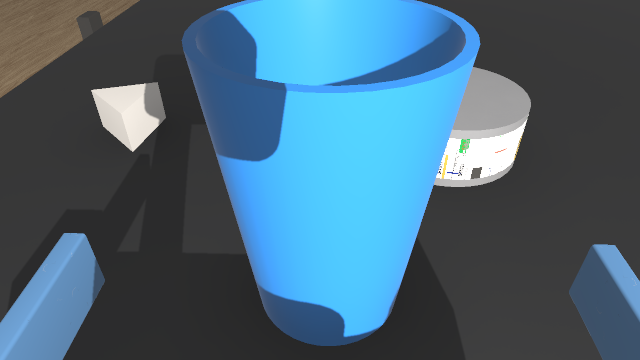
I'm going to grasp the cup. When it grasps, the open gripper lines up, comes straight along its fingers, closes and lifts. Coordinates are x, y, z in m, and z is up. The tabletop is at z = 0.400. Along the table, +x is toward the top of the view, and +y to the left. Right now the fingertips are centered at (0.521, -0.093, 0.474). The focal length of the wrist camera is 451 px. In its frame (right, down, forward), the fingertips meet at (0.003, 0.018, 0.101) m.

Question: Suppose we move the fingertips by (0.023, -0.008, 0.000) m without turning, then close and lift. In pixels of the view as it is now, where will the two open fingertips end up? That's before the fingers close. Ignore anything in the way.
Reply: (160, 193) and (567, 201)

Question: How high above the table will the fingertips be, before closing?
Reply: 0.074 m

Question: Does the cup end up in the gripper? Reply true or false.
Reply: false
